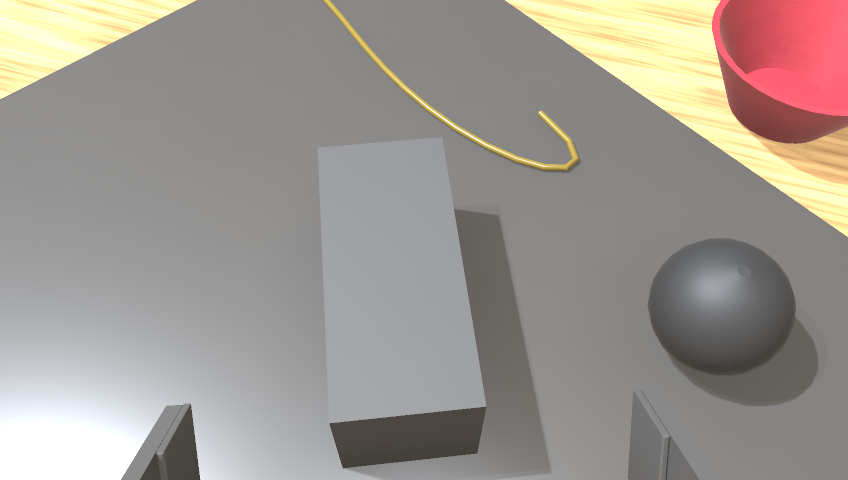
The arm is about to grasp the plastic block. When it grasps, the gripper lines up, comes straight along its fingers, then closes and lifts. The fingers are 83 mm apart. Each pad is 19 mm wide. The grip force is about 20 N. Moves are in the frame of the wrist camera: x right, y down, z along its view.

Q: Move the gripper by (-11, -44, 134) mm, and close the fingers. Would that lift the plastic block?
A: No.
